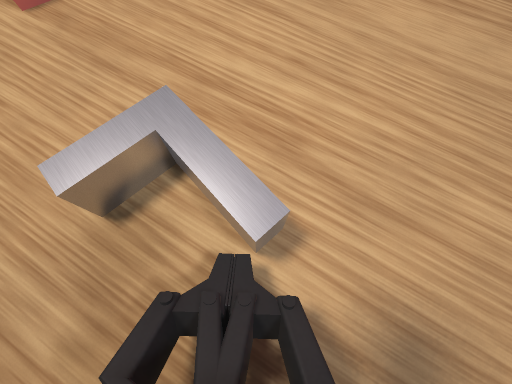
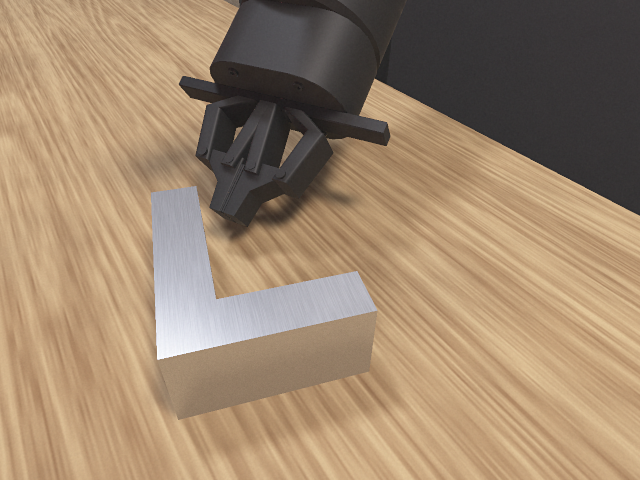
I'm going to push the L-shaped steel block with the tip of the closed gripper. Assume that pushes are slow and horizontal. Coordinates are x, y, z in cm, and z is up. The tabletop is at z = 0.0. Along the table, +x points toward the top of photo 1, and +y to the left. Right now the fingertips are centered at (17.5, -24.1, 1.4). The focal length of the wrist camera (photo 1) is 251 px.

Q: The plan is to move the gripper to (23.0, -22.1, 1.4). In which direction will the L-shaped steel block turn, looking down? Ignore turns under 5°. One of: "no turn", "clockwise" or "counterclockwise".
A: counterclockwise

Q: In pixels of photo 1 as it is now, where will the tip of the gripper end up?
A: (200, 156)

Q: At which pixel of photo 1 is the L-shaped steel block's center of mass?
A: (177, 167)

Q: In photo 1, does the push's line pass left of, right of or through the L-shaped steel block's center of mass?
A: Right of it
